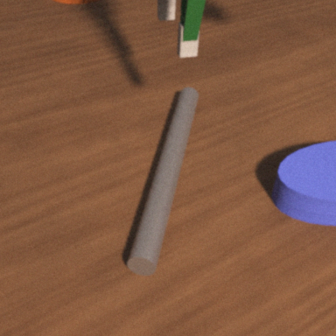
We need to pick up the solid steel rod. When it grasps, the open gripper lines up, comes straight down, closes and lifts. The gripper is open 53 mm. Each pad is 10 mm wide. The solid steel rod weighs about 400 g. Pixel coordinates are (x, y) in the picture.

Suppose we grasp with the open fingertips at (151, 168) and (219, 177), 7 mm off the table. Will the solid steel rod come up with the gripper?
Yes.
